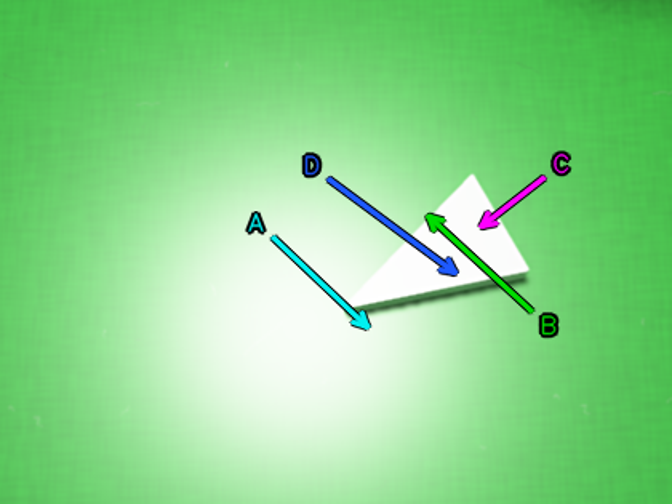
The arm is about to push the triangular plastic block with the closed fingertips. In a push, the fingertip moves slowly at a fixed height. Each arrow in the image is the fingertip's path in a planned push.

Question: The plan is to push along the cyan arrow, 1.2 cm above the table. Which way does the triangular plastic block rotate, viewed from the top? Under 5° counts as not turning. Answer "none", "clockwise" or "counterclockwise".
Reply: counterclockwise
